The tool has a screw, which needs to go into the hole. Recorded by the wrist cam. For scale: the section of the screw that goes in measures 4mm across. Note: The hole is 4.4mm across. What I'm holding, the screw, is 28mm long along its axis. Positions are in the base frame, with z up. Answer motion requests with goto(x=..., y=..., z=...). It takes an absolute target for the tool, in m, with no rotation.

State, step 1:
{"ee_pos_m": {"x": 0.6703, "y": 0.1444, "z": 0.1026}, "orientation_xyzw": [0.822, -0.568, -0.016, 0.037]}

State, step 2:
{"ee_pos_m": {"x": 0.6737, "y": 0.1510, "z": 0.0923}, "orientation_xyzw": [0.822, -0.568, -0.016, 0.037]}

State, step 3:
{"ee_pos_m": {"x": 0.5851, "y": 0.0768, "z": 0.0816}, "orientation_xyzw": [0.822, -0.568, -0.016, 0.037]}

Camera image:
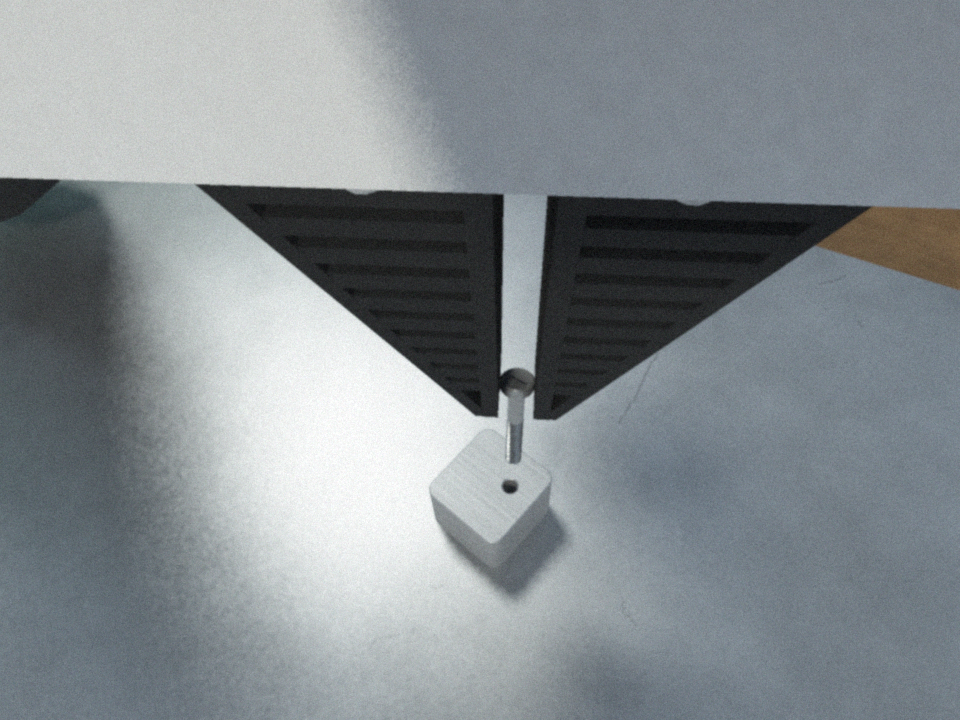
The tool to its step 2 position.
goto(x=0.6737, y=0.1510, z=0.0923)
